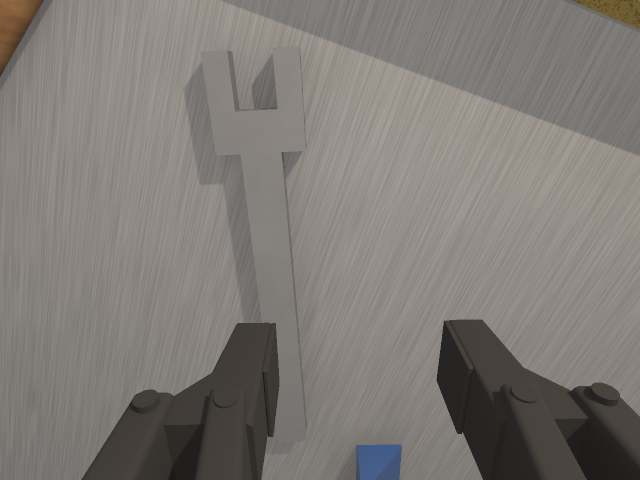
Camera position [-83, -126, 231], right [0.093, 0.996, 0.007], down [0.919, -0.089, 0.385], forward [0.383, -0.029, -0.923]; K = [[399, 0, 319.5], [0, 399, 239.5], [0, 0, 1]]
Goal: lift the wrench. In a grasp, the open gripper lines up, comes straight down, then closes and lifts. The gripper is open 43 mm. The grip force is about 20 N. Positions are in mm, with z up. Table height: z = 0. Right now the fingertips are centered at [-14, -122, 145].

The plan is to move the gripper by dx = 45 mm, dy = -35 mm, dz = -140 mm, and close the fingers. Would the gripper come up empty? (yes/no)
no

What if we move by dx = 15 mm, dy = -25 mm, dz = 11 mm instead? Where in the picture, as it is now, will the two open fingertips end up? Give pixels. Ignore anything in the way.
[185, 435] and [352, 432]

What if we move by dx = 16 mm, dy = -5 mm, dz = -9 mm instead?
[271, 376] and [412, 374]
